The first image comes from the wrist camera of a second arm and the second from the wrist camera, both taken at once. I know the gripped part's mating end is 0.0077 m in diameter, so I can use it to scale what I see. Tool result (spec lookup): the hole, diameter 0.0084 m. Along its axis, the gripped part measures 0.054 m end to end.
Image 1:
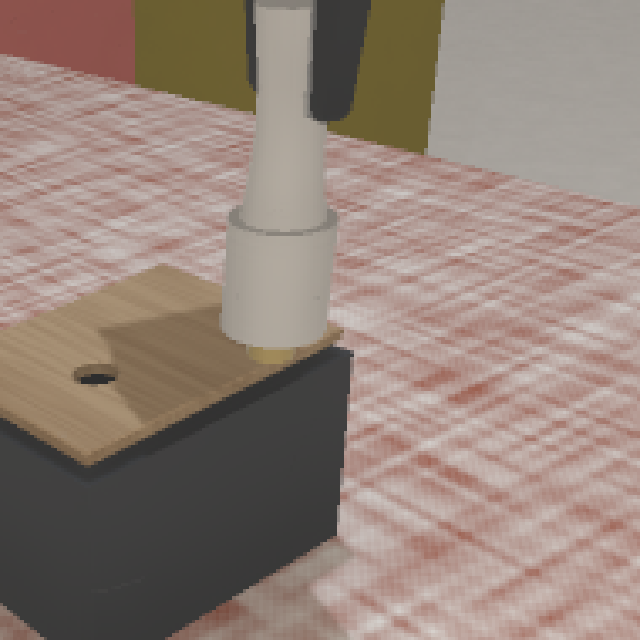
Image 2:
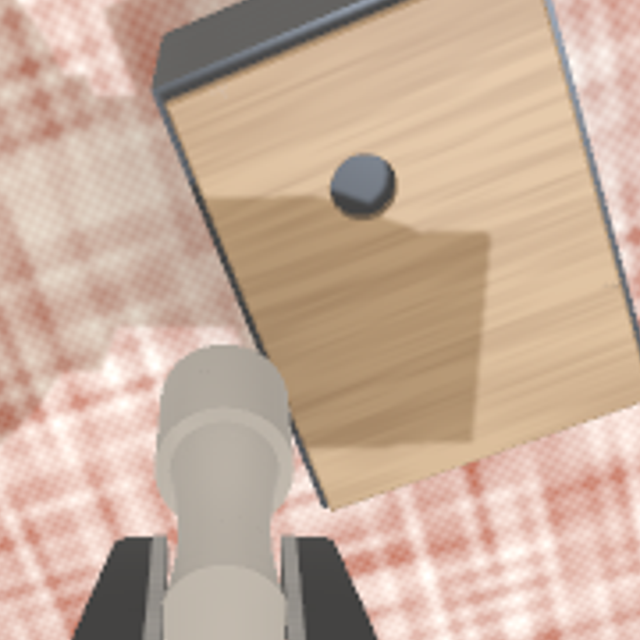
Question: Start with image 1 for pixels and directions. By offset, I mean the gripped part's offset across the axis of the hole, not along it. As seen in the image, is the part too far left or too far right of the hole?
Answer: Too far right
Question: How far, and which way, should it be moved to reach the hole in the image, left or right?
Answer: 29 mm left
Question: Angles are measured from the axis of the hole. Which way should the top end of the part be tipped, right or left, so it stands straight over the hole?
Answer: It should be tipped left.
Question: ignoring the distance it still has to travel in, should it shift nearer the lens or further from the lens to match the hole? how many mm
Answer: further from the lens, 7 mm
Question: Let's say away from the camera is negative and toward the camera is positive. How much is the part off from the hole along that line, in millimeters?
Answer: +7 mm
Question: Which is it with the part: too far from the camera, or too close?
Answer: Too close to the camera, 7 mm.
